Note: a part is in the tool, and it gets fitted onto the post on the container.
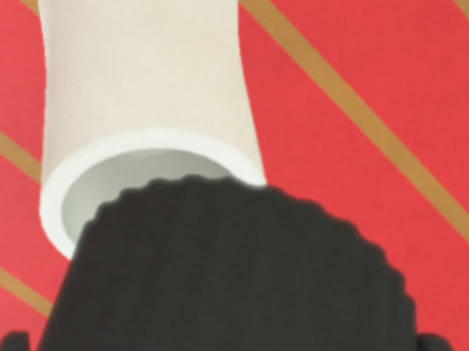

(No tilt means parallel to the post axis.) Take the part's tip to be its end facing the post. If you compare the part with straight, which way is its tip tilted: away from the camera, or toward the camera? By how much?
Away from the camera, 3 degrees

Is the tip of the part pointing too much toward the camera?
No

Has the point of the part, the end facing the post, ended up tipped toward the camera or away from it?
Away from it

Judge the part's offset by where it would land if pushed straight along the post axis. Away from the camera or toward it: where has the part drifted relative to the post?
Toward it

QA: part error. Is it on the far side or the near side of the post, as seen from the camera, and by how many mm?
Near side, 5 mm

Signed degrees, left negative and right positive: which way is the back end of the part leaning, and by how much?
-17°

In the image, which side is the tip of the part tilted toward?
Right

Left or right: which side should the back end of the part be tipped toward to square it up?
Right

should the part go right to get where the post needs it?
no

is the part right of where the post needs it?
yes
